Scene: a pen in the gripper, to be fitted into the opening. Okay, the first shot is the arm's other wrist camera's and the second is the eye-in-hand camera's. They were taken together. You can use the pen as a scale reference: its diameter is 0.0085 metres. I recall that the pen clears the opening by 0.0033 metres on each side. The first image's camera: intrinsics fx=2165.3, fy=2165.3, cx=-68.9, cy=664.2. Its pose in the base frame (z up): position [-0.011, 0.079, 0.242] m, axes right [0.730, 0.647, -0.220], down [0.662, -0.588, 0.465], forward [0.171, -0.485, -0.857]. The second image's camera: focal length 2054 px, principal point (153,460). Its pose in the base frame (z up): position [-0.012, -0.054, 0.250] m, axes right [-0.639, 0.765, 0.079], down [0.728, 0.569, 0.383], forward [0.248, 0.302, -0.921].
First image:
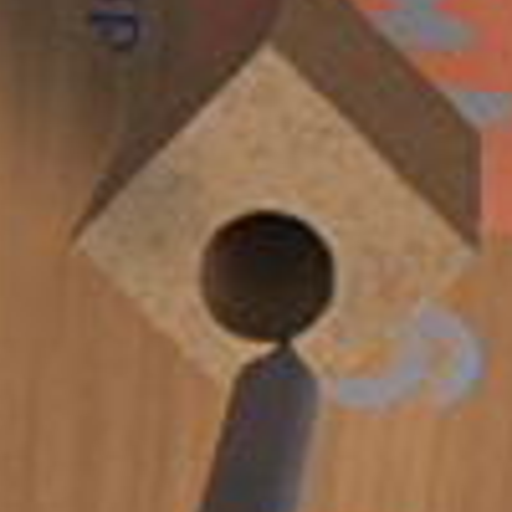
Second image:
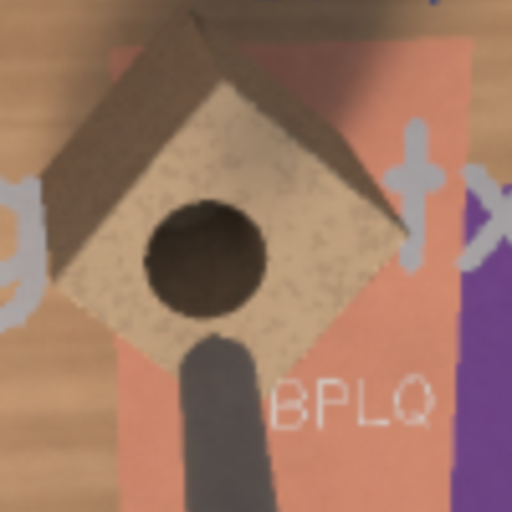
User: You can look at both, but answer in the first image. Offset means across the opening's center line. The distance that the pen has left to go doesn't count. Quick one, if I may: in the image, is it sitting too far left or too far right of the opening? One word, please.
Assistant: right
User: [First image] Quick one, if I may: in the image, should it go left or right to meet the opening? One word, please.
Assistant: left
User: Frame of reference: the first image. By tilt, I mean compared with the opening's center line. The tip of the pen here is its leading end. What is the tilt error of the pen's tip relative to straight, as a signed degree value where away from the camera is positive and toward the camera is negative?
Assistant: -4°
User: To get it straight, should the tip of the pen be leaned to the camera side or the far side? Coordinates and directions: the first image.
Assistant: Lean it 4° to the far side.
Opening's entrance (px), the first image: (266,277)
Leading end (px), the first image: (288,341)
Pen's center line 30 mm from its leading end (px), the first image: (256,475)
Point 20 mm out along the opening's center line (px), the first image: (249,339)
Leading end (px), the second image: (213,336)
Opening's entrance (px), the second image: (206,260)
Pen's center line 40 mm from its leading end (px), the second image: (227,469)
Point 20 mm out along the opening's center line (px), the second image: (224,312)
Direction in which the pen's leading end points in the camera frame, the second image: [-0.01, -0.38, 0.93]
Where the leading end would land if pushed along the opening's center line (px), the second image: (198,290)
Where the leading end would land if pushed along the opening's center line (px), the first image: (300,288)
